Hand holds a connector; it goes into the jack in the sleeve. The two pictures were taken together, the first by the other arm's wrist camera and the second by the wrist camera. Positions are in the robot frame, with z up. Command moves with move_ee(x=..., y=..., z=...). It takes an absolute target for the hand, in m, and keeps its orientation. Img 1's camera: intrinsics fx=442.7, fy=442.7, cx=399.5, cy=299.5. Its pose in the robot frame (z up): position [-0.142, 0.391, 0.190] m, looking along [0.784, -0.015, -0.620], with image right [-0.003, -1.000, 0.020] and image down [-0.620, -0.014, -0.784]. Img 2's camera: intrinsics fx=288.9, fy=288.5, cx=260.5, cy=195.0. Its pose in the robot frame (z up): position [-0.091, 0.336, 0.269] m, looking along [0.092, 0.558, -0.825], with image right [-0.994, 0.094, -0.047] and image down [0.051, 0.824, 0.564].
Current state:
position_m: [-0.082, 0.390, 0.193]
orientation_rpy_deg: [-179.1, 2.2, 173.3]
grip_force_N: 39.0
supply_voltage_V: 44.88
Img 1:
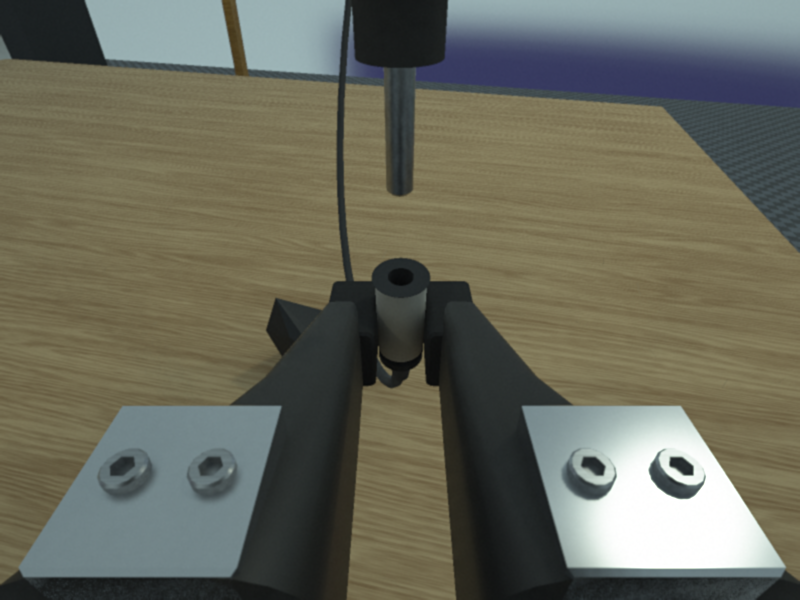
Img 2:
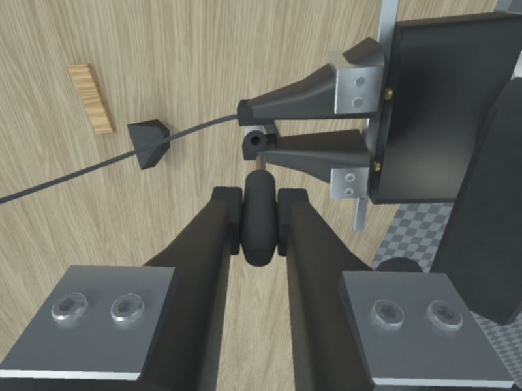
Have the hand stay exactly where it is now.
move_ee(x=-0.082, y=0.390, z=0.193)
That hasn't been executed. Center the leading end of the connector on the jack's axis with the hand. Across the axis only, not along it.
move_ee(x=-0.081, y=0.390, z=0.193)
